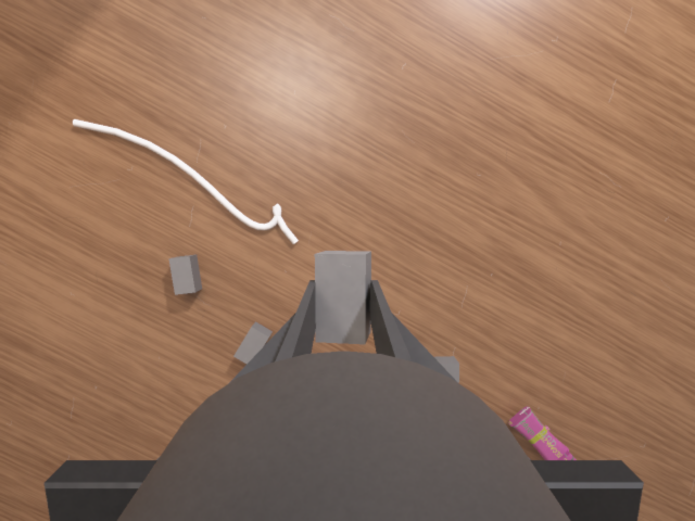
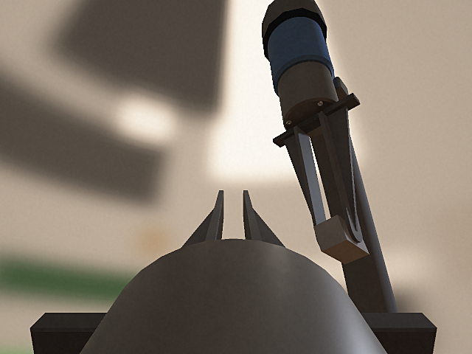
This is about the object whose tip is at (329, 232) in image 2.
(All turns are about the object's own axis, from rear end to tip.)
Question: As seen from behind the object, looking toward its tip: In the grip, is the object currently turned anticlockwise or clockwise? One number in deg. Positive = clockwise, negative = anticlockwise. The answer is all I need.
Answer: 10
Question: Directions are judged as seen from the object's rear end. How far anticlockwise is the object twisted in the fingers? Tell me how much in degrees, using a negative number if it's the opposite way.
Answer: -10
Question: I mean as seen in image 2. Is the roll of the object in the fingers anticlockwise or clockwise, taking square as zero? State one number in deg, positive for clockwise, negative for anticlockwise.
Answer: -10
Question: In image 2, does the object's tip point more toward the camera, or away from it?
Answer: Toward
